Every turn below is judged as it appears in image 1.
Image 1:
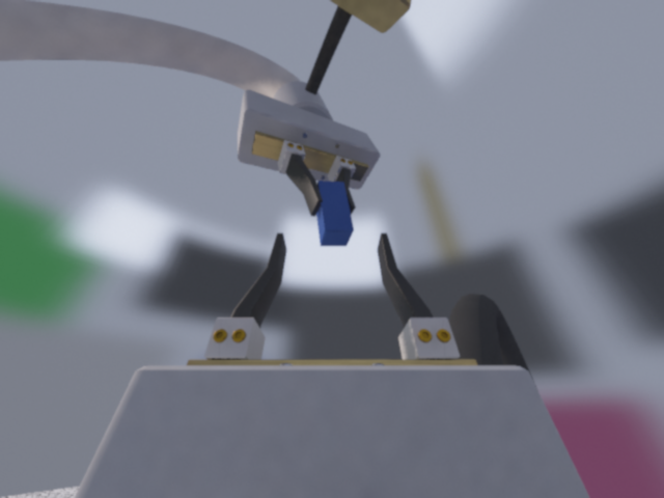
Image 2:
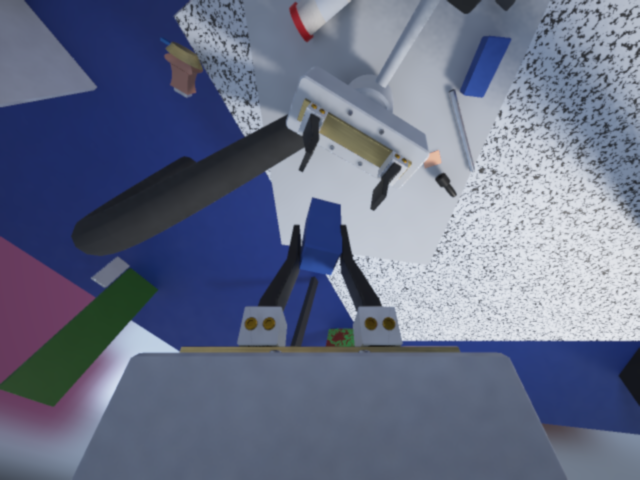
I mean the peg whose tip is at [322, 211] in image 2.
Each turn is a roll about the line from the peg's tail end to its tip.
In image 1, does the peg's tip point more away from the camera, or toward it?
Toward
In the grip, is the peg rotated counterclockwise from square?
Yes
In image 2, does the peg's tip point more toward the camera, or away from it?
Away
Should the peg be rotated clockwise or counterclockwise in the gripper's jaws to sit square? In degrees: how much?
Clockwise, 15°
